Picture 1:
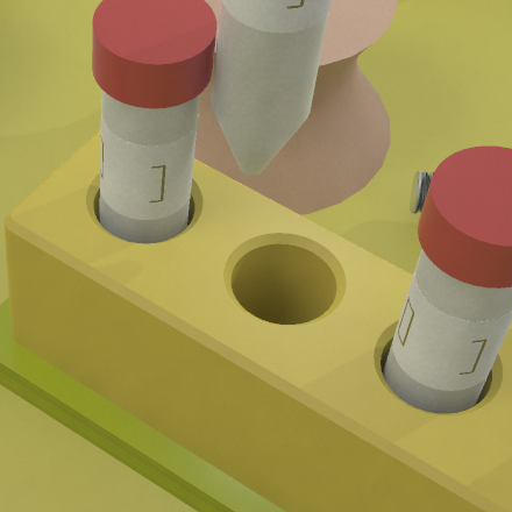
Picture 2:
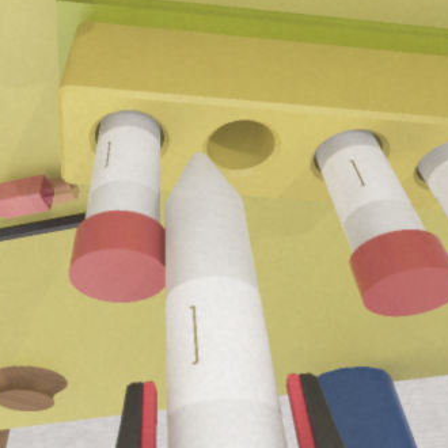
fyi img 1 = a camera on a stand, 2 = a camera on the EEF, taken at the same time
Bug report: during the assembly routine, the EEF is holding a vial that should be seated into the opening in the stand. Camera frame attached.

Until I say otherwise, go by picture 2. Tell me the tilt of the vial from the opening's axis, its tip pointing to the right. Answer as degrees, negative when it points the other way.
0

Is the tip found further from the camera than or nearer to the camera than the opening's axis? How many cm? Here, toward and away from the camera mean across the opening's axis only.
Nearer, 1.4 cm

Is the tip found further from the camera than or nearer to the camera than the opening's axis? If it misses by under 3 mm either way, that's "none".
Nearer

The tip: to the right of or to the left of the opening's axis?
Left

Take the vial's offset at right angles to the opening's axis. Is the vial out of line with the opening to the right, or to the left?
left

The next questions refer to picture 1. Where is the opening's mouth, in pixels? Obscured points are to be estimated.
[284, 278]

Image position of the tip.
[251, 167]

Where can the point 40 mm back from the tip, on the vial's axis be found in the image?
[274, 12]

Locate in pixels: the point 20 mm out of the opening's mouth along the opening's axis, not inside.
[297, 213]

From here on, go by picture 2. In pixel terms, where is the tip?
[199, 158]

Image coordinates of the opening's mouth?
[241, 149]

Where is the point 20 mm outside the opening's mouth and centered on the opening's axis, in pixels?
[250, 196]

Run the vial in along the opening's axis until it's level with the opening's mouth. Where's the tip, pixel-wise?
[195, 124]

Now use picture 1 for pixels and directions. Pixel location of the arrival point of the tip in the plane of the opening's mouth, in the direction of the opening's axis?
[243, 217]
